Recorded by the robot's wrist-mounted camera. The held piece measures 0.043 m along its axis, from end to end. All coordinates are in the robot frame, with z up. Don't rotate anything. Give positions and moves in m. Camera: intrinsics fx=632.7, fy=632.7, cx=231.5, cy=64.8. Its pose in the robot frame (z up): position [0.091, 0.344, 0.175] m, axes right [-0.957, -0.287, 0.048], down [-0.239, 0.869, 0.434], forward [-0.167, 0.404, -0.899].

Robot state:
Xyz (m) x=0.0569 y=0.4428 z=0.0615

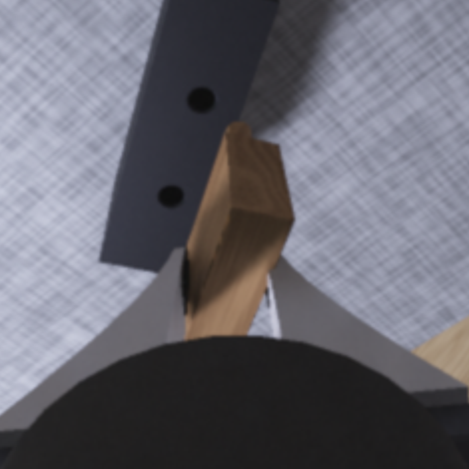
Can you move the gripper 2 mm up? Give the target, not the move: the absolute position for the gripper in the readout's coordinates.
x=0.0569 y=0.4428 z=0.0635
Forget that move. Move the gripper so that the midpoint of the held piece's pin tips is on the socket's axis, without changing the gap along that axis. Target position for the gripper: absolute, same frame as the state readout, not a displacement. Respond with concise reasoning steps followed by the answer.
Now at x=0.0569 y=0.4428 z=0.0615
Move by x=0.0088 y=0.0028 z=0.0000
x: 0.0569 + 0.0088 = 0.0657
y: 0.4428 + 0.0028 = 0.4456
z: 0.0615 + 0.0000 = 0.0615
So: x=0.0657 y=0.4456 z=0.0615
